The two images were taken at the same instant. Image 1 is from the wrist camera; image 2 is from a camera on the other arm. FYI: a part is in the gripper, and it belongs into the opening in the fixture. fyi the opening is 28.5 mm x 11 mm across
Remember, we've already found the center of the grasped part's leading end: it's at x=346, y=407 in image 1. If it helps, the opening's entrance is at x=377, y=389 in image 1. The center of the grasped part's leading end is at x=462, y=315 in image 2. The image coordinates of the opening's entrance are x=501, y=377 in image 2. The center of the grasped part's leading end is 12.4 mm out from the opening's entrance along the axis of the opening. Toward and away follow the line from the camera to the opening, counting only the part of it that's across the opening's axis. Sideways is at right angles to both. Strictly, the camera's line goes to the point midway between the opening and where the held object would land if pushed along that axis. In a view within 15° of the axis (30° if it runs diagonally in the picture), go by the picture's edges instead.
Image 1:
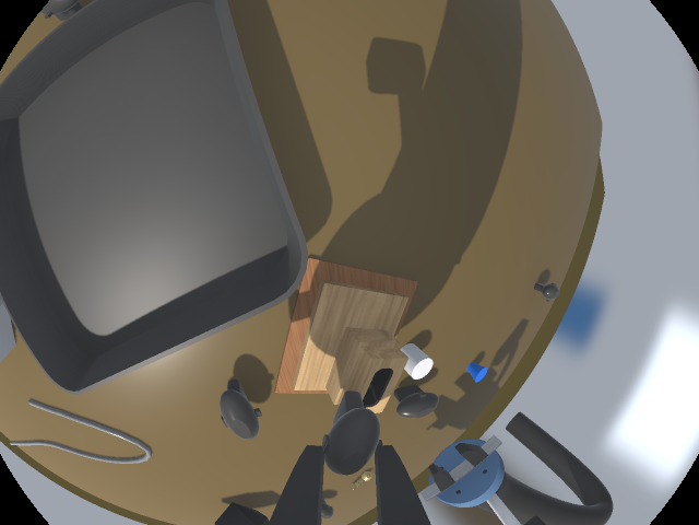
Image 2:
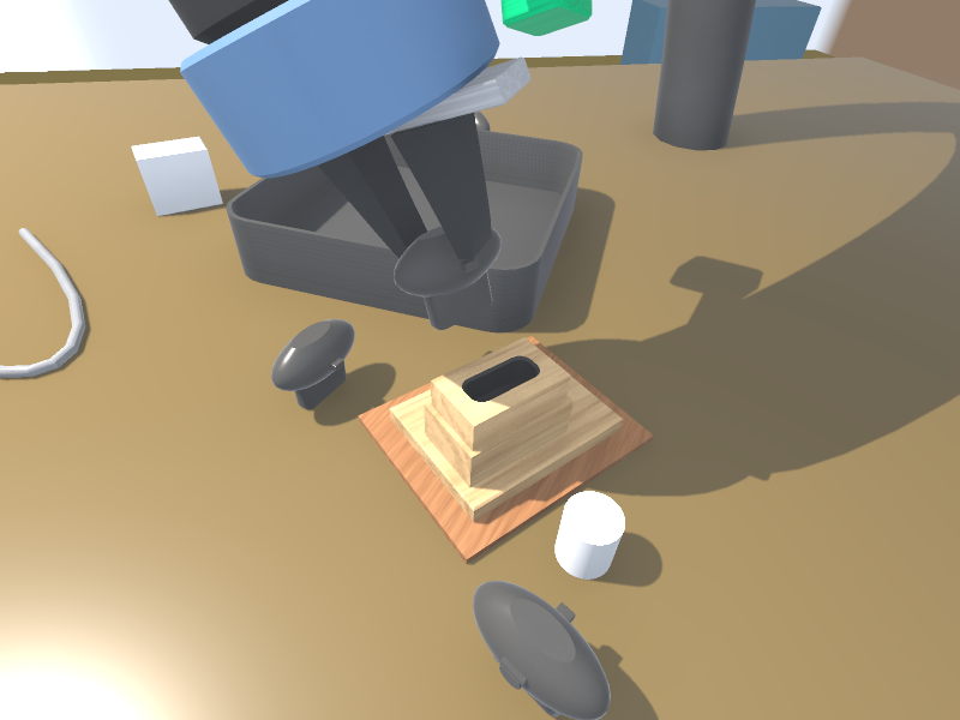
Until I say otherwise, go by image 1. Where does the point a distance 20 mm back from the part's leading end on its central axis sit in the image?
x=350, y=440
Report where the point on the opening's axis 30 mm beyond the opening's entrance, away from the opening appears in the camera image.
x=405, y=426
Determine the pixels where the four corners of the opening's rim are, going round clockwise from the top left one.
x=377, y=370, x=393, y=369, x=376, y=405, x=360, y=407
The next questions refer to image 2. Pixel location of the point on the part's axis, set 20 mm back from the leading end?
x=451, y=264
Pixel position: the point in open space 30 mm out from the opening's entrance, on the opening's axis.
x=507, y=310
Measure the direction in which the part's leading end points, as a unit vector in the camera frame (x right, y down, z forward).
[0.19, 0.85, 0.49]
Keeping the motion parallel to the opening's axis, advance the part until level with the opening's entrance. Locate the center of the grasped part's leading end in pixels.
x=462, y=340
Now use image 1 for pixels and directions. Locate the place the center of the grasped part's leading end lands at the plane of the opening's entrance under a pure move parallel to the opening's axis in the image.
x=337, y=391
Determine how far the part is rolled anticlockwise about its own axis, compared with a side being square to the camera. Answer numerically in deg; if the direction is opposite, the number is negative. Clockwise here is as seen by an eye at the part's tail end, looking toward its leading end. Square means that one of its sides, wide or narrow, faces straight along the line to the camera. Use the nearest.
-20
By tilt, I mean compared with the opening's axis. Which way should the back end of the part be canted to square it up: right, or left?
It should be canted right.
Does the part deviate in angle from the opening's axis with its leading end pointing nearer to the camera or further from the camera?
further
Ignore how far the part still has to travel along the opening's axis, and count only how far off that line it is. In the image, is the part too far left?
Yes
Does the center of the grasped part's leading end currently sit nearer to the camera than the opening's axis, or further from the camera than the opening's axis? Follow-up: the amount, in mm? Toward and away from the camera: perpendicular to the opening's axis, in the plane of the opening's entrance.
16.3 mm nearer
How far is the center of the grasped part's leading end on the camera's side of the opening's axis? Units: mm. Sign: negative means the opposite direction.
16.3
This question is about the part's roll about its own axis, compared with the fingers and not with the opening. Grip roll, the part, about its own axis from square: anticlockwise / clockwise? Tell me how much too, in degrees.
16° clockwise
